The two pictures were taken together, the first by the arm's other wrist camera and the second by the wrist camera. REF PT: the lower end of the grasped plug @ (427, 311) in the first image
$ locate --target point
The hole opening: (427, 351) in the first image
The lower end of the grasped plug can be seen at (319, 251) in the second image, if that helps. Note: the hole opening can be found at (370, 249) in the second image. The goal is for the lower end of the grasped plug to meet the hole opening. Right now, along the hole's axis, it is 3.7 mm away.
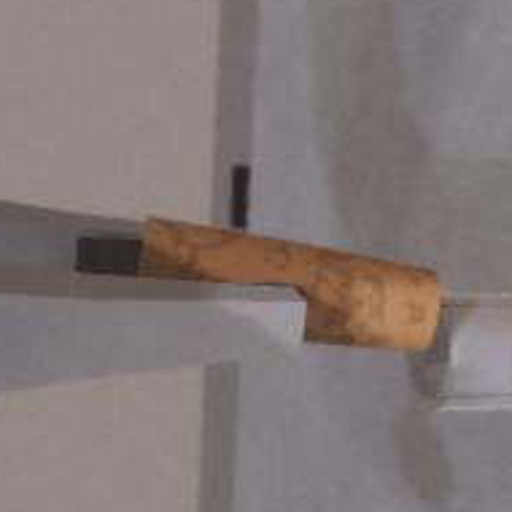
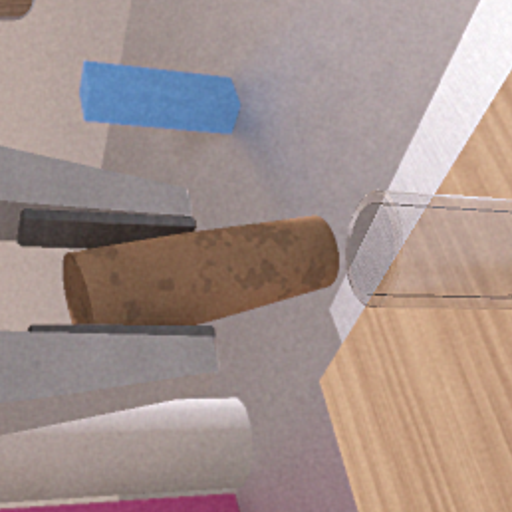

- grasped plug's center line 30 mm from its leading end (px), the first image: (197, 278)
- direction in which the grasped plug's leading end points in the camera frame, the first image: [0.98, 0.13, 0.17]
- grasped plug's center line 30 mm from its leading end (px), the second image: (128, 292)
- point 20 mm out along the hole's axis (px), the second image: (235, 243)
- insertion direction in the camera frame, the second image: [0.93, 0.00, 0.36]
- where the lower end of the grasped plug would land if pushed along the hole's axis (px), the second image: (342, 252)
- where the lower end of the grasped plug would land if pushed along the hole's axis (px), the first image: (452, 311)
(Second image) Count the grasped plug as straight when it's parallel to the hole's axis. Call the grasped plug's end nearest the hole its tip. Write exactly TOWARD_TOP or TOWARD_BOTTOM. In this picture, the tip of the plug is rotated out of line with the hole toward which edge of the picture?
TOWARD_TOP
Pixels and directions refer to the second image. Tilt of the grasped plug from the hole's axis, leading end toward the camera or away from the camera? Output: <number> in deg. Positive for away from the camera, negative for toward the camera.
+5
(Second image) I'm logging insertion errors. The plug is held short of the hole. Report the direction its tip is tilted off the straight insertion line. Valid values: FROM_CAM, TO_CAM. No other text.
FROM_CAM
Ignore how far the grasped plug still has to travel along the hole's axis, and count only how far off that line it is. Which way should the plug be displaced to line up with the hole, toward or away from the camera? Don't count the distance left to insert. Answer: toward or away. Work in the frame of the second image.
toward
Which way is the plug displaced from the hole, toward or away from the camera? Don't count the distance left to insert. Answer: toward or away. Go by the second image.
away
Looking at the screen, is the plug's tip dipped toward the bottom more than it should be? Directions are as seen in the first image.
Yes
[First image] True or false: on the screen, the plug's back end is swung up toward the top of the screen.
True
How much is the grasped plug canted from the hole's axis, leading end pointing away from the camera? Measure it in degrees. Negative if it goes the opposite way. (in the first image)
-11
